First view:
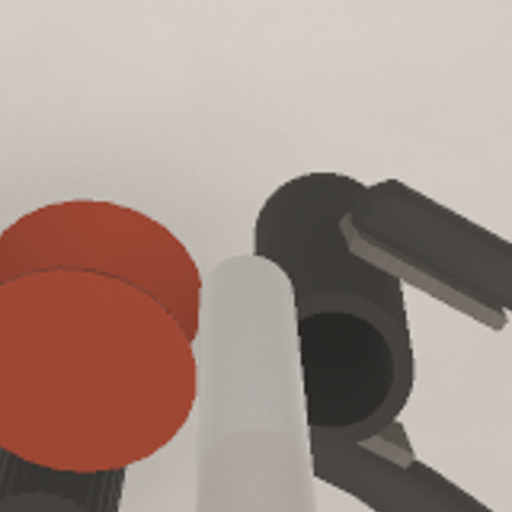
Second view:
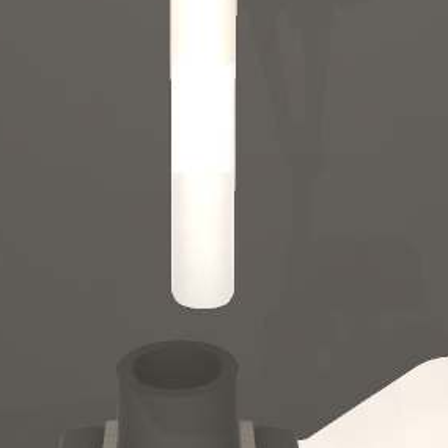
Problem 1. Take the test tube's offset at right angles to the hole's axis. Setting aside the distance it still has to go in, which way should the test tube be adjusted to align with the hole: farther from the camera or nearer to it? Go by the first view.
Farther
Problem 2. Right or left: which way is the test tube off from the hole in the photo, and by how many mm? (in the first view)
Left, 8.8 mm
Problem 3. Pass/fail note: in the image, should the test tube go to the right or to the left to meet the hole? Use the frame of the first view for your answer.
To the right
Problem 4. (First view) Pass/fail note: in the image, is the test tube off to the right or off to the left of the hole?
Off to the left
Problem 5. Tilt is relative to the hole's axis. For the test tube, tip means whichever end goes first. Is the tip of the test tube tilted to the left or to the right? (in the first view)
The tip is tilted to the left.
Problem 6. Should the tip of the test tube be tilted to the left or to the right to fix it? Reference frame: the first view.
The tip should be tilted to the right.
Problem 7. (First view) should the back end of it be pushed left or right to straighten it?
left
